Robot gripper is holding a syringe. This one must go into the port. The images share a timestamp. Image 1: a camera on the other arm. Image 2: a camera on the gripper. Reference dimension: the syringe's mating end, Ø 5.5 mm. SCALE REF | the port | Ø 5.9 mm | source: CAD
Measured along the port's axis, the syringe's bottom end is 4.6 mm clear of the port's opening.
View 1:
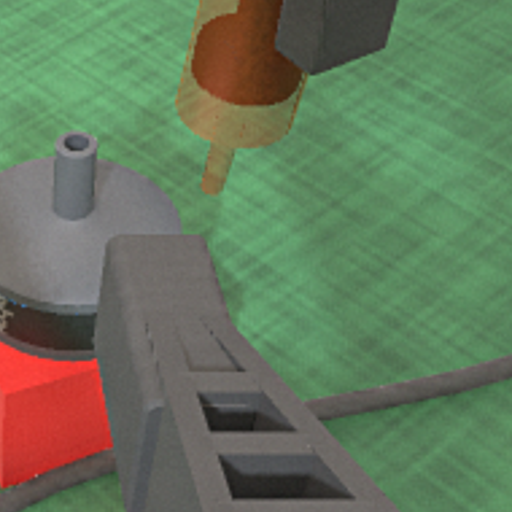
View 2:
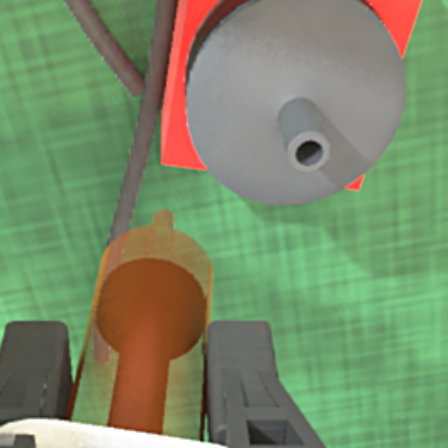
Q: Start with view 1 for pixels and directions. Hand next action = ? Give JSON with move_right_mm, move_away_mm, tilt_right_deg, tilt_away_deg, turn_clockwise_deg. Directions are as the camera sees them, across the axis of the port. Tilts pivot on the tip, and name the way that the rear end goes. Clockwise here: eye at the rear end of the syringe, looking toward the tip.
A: {"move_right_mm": -29.4, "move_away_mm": 16.3, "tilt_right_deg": -5, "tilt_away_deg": 2, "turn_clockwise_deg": 0}
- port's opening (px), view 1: (76, 142)
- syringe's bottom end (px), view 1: (211, 187)
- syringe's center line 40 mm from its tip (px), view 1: (256, 30)
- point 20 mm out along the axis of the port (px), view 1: (81, 69)
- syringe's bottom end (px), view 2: (163, 218)
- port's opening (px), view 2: (309, 153)
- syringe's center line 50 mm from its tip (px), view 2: (142, 369)
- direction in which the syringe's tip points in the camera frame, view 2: [0.09, -0.67, 0.74]
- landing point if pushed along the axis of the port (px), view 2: (163, 208)
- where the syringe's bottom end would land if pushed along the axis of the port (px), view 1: (208, 204)
